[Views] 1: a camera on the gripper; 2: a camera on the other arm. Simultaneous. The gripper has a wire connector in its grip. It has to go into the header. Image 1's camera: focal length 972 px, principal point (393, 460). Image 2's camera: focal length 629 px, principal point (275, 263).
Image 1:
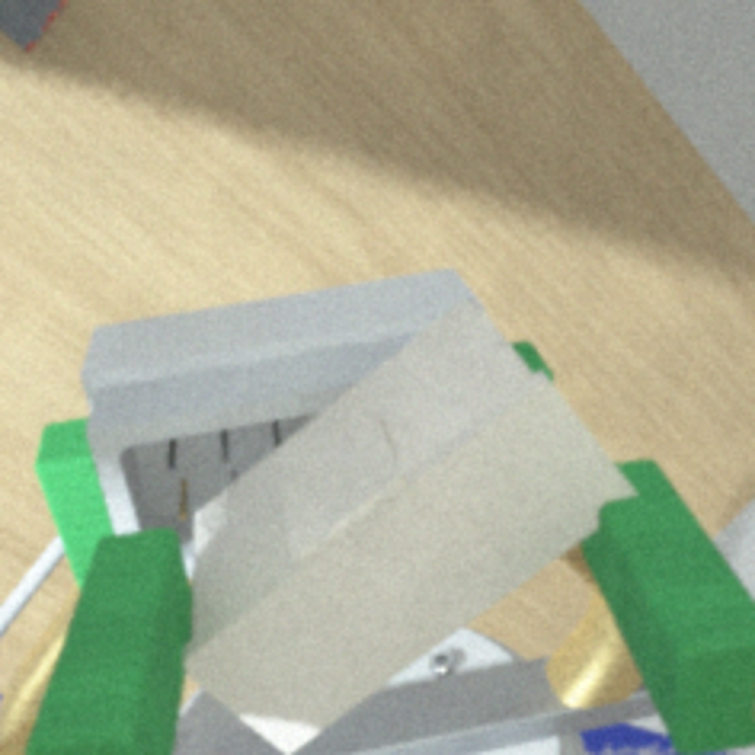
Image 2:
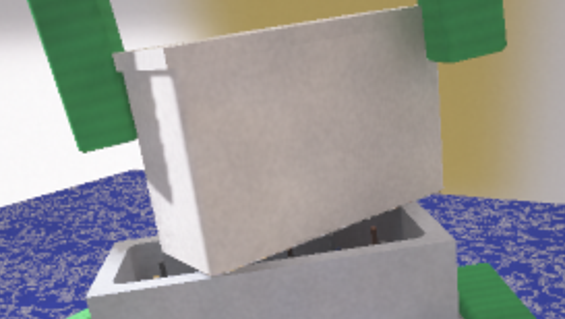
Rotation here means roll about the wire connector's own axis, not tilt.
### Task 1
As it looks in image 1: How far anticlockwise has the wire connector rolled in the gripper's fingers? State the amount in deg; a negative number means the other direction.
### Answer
31.2

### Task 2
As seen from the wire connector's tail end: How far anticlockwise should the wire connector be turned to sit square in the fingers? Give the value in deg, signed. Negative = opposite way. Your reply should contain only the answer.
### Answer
-31.2
